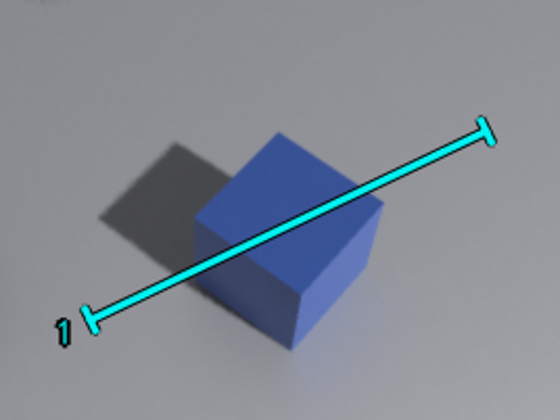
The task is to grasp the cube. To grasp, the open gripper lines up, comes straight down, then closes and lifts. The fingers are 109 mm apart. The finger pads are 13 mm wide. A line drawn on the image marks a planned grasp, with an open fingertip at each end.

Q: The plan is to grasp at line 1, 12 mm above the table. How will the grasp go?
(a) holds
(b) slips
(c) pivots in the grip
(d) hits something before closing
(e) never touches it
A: a
